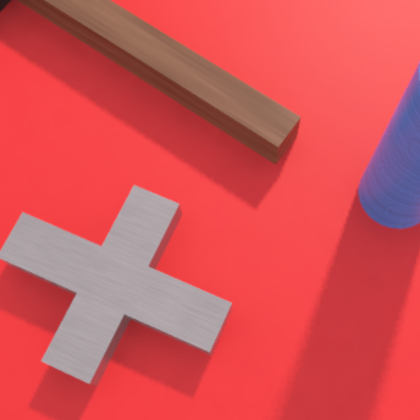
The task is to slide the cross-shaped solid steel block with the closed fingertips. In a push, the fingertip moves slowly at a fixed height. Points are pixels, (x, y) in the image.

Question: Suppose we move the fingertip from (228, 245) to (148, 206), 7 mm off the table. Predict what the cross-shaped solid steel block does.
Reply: It slides, and turns counterclockwise by about 20° (seen from above).
